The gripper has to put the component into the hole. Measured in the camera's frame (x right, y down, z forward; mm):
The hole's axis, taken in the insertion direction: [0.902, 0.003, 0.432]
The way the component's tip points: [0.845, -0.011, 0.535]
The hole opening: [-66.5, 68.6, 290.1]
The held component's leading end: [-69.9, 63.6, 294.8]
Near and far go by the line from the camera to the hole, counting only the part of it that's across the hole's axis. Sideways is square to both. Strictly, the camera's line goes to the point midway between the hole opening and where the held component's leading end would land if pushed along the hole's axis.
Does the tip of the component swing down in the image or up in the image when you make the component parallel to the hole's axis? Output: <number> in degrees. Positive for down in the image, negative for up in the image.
2.2
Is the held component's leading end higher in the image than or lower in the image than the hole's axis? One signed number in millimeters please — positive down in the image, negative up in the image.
-6.1
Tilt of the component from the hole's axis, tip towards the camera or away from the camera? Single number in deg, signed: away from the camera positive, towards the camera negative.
6.4
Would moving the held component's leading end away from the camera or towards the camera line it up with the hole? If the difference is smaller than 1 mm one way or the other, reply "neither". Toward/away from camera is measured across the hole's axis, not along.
towards
